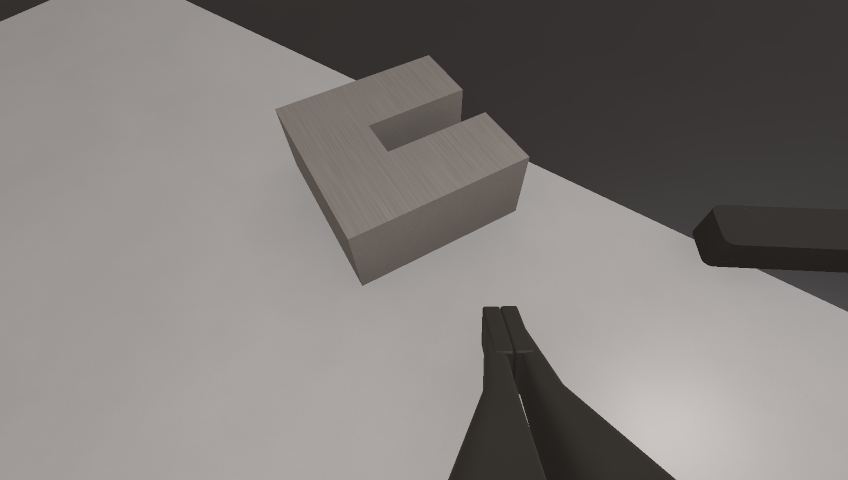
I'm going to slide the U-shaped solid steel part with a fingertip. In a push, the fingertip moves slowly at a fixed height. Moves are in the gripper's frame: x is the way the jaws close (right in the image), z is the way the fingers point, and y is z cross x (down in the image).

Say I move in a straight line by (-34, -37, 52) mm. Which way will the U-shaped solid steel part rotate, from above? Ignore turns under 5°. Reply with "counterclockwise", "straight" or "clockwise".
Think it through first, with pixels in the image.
The push goes from (498, 325) to (403, 187).
In the image, it goes mostly up.
The center of mass is at (393, 163). Projected to the push's height, it's at (394, 175).
The push's line passes through the center of mass.
Pushing up, through the center of mass, slides it with almost no turn.
Answer: straight
